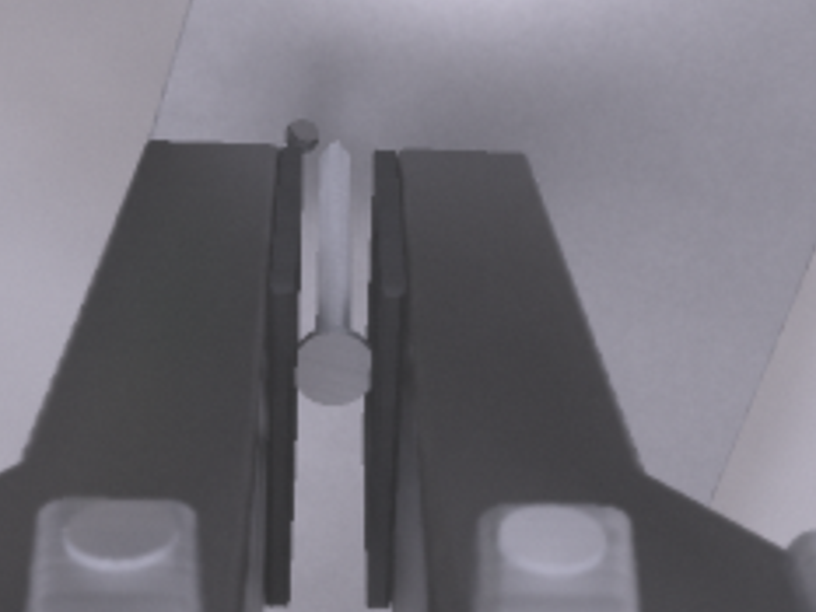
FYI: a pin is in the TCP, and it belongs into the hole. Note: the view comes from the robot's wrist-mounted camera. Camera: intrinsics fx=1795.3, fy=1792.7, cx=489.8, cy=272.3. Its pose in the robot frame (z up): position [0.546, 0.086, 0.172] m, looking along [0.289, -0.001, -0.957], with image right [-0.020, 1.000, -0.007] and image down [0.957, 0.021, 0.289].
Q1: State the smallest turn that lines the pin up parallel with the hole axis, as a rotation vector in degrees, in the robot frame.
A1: [5, -9, 0]
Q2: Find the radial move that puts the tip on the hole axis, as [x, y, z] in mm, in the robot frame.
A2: [0.0, -3.1, 0.0]
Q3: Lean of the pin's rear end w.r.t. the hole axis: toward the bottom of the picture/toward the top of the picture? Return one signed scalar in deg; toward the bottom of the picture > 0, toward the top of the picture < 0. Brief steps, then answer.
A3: Tip at [335, 143]
30 mm back along its center line: [334, 300]
If it were straight, that would be at [296, 238]
The difference has a component of 63.8 px toward the bottom of the picture
At about 13.63 px/mm, that's 63.8 / 13.63 = 4.7 mm
Its rear end leans asin(4.7 / 30) = 9° that way, so its tip points toward the top of the picture
Answer: 9
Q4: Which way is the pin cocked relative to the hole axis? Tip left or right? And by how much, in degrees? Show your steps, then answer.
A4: Tip at [335, 143]
30 mm back along its center line: [334, 300]
If it were straight, that would be at [296, 238]
The difference has a component of 34.8 px right
At about 14.24 px/mm, that's 34.8 / 14.24 = 2.4 mm
Its rear end leans asin(2.4 / 30) = 5° that way, so its tip points left
Answer: 5° left
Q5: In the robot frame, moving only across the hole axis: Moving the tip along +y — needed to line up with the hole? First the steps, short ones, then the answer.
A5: Move right ≈ -3.1 mm, along [-0.02, 1.00, 0.00]
Move toward the bottom of the picture ≈ -0.1 mm, along [1.00, 0.02, 0.00]
y: -3.1 × 1.0 + -0.1 × 0.02 = -3.1 mm
Answer: No
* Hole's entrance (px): [302, 136]
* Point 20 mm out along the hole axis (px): [273, 192]
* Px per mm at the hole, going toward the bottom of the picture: 11.2
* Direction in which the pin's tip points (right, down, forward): [-0.07, -0.43, 0.90]
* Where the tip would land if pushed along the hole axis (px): [338, 137]
